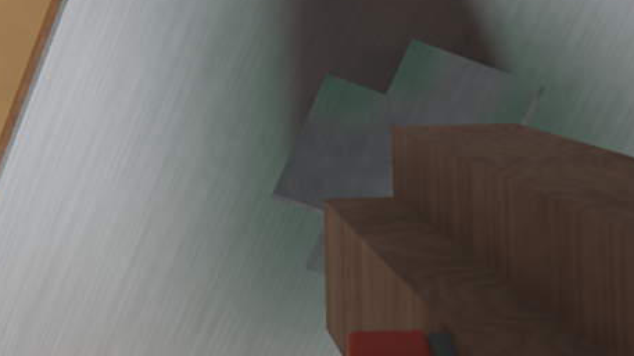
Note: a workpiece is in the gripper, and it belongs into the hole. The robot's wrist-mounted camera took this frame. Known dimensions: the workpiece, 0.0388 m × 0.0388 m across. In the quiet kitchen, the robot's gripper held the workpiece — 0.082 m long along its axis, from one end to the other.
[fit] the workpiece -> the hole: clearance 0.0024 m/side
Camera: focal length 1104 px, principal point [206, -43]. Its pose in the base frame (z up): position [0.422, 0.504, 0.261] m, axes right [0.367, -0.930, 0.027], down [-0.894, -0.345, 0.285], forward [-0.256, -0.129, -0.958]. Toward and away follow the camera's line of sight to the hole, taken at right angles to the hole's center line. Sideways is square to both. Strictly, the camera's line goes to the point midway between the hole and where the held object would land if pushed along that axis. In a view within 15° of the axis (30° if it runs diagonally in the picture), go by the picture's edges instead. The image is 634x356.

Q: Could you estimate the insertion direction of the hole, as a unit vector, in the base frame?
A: [0.00, 0.00, -1.00]
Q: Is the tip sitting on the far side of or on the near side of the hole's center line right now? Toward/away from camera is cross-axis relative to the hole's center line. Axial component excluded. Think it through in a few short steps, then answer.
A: Tip at [457, 259], hole at [421, 179]
Gap along the axis ≈ 21.2 mm
Pushed straight in, it lands at [425, 188]
Its miss has a component of 9.3 px to the far side
Scale that way ≈ 5.45 px/mm
Offset = 9.3 / 5.45 = 1.7 mm
Answer: far side
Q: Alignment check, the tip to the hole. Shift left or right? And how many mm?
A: 0.1 mm left
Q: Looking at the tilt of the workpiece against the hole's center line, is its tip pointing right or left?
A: left
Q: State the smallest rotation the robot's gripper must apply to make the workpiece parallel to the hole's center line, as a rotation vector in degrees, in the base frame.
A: [6, -19, 0]
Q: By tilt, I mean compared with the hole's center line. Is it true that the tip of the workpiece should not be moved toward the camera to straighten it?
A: No
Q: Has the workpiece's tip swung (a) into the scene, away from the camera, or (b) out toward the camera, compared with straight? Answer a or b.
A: a
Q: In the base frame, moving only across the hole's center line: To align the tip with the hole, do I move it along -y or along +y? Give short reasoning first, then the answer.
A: Move right ≈ -0.1 mm, along [0.72, -0.69, 0.00]
Move to the far side ≈ -1.7 mm, along [-0.69, -0.72, 0.00]
y: -0.1 × -0.69 + -1.7 × -0.72 = 1.3 mm
Answer: +y
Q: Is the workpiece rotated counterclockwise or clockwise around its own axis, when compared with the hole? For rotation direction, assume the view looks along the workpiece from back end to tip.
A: counterclockwise
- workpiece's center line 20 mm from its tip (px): [502, 293]
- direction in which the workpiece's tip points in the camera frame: [-0.05, 0.05, 1.00]
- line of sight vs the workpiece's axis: 20 deg
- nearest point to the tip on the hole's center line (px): [453, 250]
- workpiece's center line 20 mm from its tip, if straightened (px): [496, 345]
